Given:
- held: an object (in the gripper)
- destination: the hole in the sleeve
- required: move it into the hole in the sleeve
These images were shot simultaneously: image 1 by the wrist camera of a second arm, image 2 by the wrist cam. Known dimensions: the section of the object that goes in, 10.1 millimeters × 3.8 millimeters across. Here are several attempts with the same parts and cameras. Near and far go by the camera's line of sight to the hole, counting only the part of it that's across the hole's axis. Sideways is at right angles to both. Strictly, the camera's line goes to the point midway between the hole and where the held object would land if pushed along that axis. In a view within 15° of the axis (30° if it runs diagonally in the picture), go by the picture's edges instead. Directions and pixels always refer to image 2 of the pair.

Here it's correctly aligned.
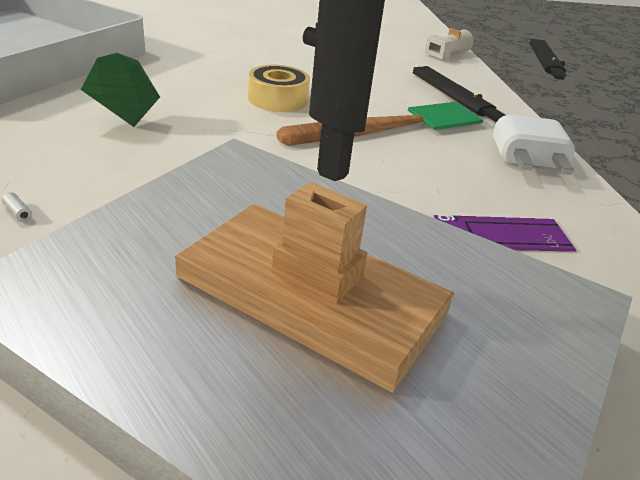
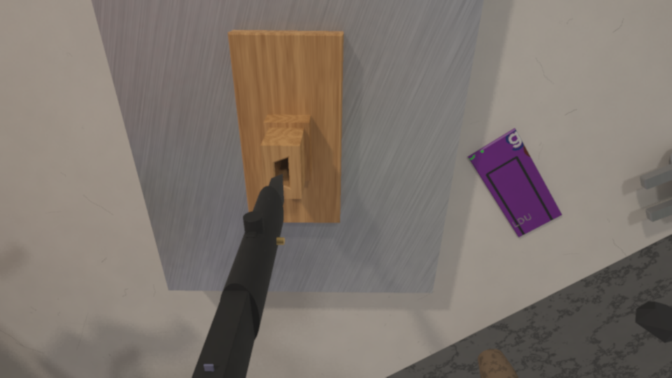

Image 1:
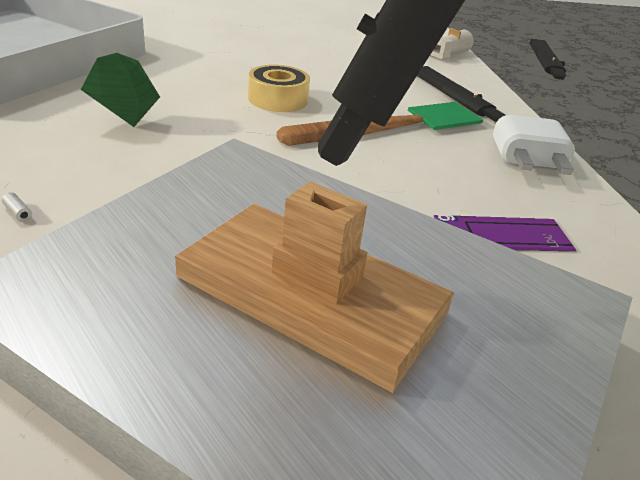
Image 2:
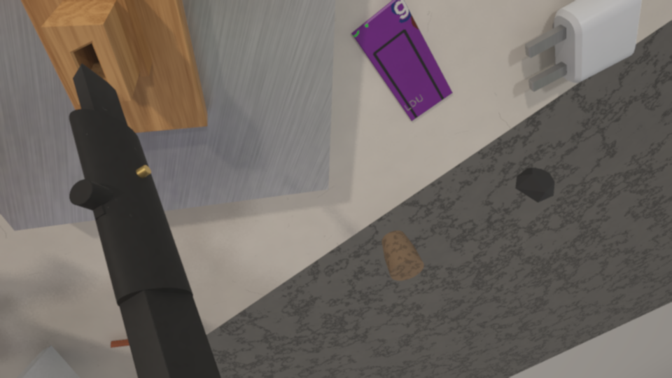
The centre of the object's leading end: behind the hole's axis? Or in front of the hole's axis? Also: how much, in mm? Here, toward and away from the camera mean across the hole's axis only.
in front, 4.5 mm
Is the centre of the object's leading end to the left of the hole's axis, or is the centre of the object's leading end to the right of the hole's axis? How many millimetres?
right, 0.9 mm
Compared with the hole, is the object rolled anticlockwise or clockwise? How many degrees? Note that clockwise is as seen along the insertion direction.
anticlockwise, 24 deg
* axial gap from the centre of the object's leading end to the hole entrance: 11.5 mm

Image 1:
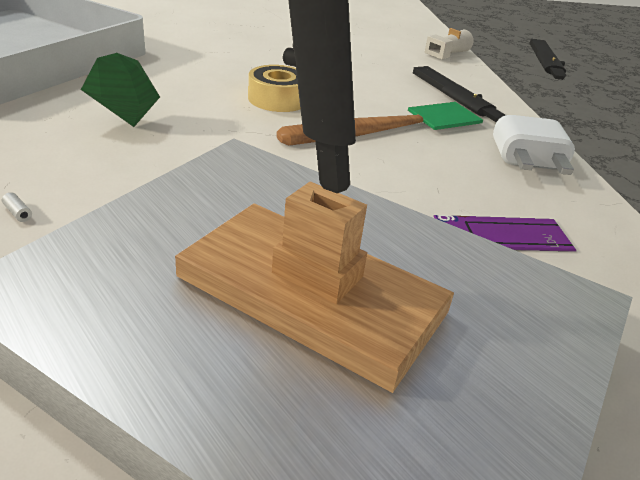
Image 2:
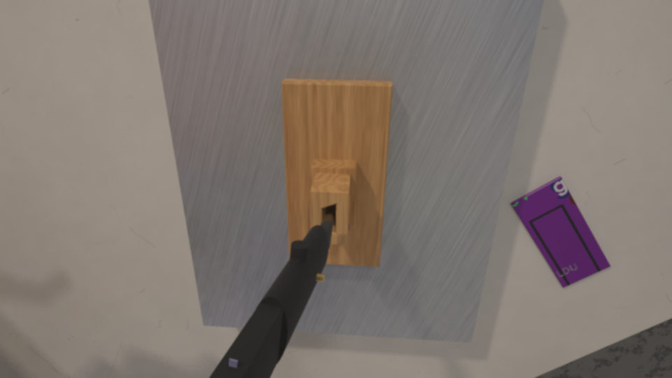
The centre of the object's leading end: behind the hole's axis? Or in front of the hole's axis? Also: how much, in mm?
behind, 1.6 mm
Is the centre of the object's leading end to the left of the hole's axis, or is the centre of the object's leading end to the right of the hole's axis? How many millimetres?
right, 0.3 mm
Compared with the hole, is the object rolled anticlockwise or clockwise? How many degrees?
clockwise, 6 deg
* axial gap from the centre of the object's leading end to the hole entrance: 5.1 mm

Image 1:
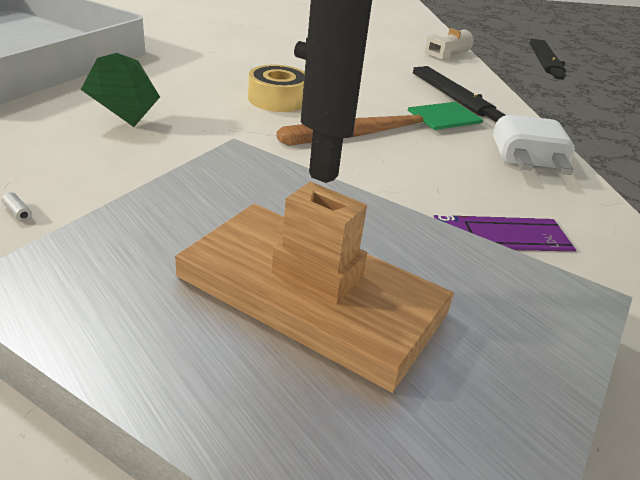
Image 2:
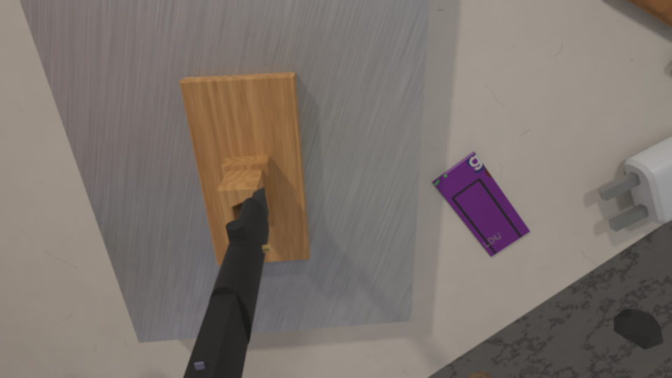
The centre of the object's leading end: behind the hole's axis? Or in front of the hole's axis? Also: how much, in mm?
in front, 9.9 mm
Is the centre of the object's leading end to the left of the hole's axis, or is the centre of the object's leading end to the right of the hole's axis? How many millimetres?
right, 4.8 mm
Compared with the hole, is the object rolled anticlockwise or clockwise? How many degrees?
anticlockwise, 3 deg
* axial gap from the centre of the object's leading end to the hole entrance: 1.5 mm

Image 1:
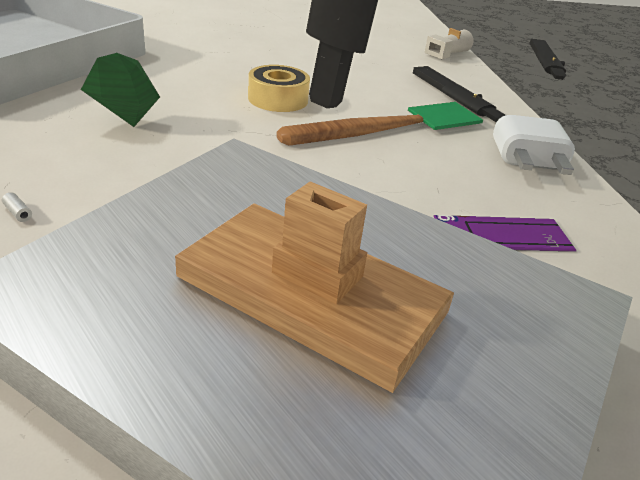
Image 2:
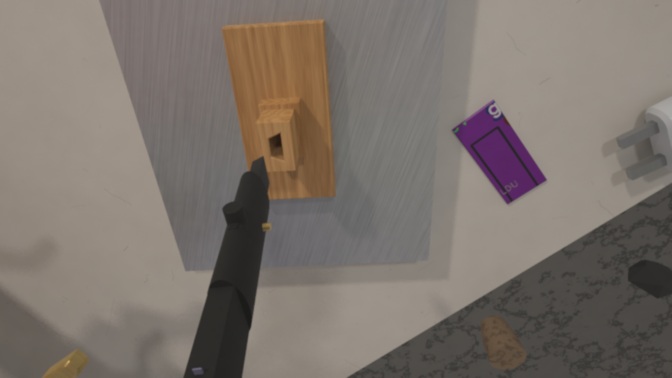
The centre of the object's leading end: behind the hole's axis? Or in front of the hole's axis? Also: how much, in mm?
in front, 4.9 mm
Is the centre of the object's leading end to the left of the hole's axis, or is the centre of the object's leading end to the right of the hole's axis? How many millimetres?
left, 2.3 mm
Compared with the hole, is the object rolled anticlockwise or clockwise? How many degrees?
anticlockwise, 2 deg
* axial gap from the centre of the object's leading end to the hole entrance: 29.4 mm
